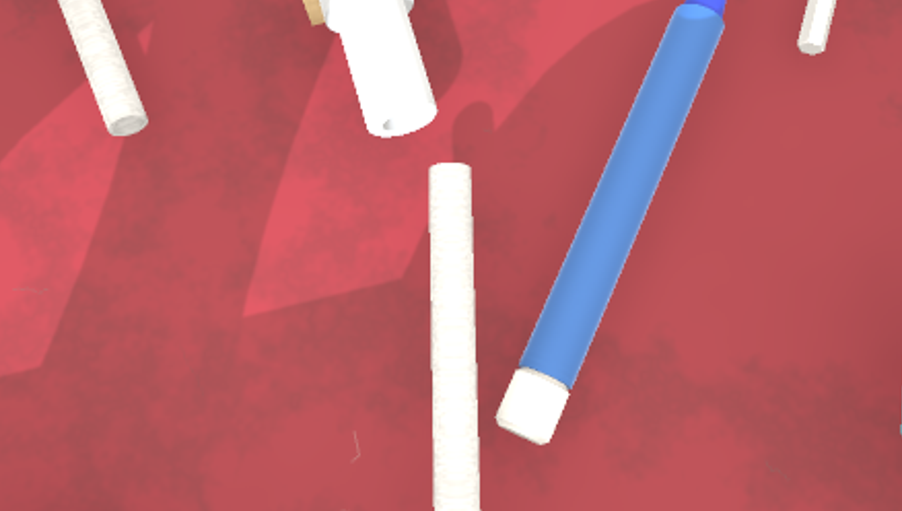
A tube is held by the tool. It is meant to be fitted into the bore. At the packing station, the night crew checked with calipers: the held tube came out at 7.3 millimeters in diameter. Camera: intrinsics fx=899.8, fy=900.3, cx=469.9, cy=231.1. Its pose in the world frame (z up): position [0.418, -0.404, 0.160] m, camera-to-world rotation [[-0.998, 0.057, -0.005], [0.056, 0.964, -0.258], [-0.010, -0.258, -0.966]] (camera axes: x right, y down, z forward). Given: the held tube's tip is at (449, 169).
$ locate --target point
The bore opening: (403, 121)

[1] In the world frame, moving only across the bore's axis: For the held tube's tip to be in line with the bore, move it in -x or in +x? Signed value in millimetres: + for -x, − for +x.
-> -5.2
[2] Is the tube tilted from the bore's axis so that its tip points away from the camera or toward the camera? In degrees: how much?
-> away, 1°
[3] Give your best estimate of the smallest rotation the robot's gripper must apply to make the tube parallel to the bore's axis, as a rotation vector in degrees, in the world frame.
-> [0, 0, 15]
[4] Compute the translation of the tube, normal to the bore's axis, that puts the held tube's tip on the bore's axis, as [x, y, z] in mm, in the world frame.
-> [5.2, 1.3, 0.1]
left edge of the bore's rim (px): (382, 127)
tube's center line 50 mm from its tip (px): (456, 465)
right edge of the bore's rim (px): (423, 115)
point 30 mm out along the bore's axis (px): (450, 280)
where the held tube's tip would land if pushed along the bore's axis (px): (432, 113)
